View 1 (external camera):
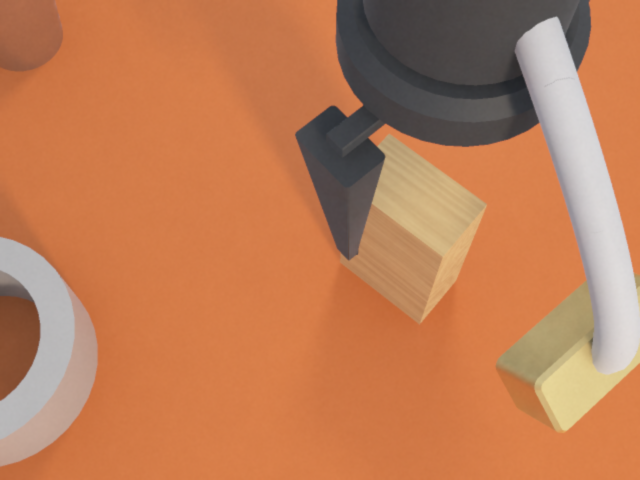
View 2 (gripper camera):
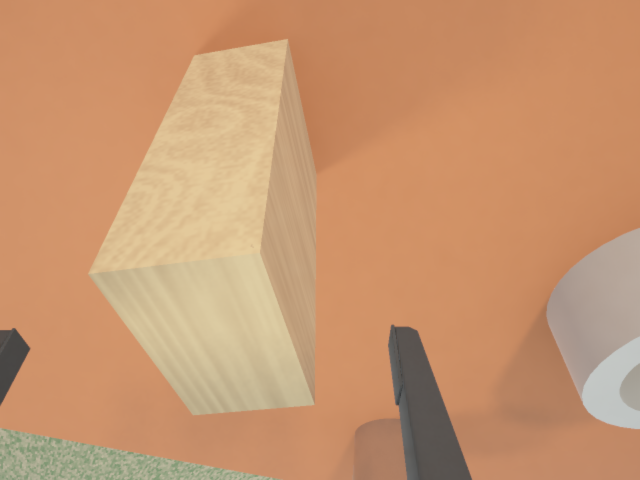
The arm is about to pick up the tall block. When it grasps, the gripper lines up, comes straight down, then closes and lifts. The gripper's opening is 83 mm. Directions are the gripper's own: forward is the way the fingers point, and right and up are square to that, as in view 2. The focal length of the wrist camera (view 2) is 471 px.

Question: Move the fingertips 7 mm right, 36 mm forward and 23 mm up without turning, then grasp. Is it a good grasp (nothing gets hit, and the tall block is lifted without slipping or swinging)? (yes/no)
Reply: yes

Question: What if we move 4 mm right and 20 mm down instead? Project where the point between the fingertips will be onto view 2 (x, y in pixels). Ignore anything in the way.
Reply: (234, 383)

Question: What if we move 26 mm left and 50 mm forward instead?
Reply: (148, 201)

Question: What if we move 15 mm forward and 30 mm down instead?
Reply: (233, 355)

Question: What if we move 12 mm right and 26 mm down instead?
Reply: (269, 394)
